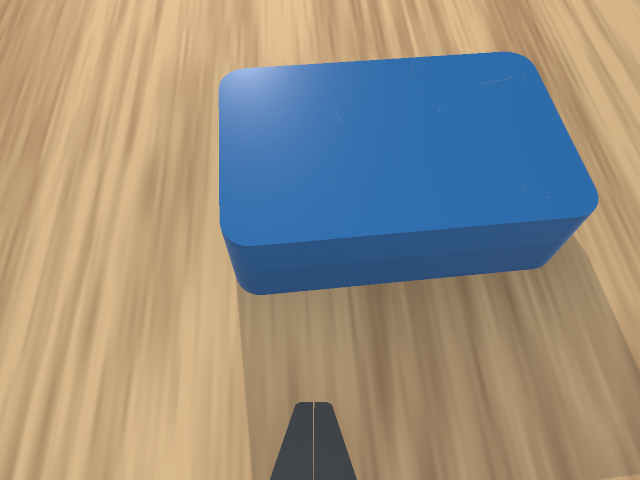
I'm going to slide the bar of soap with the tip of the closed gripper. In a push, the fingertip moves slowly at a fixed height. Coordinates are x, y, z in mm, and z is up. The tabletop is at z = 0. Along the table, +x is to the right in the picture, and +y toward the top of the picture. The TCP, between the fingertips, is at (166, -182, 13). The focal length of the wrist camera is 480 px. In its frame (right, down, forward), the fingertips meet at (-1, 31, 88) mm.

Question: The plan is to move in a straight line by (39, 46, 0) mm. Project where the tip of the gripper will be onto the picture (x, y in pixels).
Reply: (484, 205)

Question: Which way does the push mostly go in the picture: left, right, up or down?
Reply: up

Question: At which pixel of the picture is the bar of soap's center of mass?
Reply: (388, 168)

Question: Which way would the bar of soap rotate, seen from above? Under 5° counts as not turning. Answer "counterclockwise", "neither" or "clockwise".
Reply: counterclockwise
